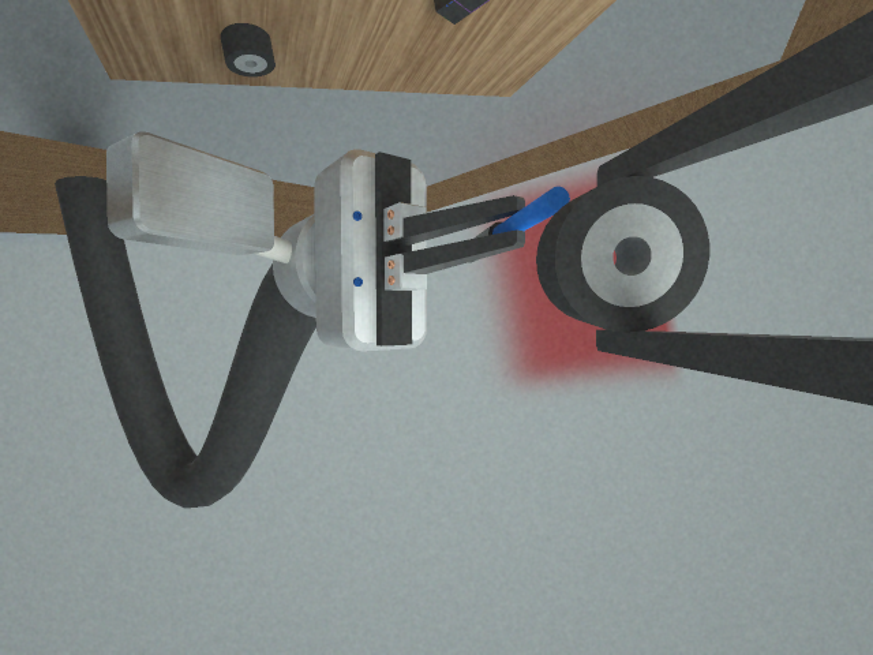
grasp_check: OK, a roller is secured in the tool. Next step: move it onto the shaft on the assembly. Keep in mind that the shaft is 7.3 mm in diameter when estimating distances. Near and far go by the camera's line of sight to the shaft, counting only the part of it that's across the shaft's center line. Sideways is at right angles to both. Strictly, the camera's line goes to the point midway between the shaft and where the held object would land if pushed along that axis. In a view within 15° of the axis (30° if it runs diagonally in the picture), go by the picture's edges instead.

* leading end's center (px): (600, 258)
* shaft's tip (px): (558, 198)
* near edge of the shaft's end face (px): (548, 202)
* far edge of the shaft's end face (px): (569, 194)
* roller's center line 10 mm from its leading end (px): (615, 257)
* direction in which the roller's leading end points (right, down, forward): [0.00, -0.13, 0.99]
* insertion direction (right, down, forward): [-0.17, -0.03, 0.99]
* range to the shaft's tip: 13.7 cm
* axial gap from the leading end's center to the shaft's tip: 9.6 mm
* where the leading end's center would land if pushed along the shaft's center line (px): (582, 263)
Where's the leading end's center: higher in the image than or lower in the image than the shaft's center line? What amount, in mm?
20.6 mm lower
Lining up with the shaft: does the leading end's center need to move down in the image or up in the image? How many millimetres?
20.6 mm up
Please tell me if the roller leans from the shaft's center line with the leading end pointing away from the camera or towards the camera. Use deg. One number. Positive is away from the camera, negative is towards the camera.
11
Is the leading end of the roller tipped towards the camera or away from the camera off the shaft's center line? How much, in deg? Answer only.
11 deg away
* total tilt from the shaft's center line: 11 deg
